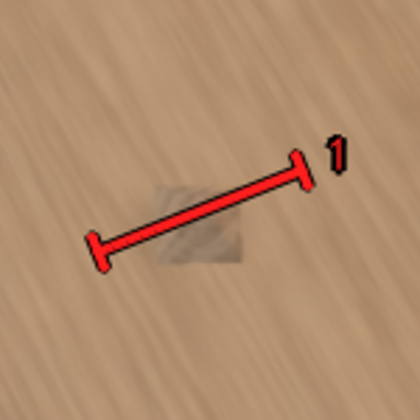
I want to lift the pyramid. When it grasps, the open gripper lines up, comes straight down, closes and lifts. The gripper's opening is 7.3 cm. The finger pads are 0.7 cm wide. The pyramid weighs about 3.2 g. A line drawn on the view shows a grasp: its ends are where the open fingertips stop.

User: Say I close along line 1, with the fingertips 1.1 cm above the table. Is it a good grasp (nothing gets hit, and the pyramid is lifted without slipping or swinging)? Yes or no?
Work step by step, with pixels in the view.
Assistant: Open fingertips: [98, 252] and [301, 170]
Way in: clear.
The fingers overlap it by 0.8 cm from their tips.
They meet a corner or a slope.
That's too steep for friction to hold.
Answer: No
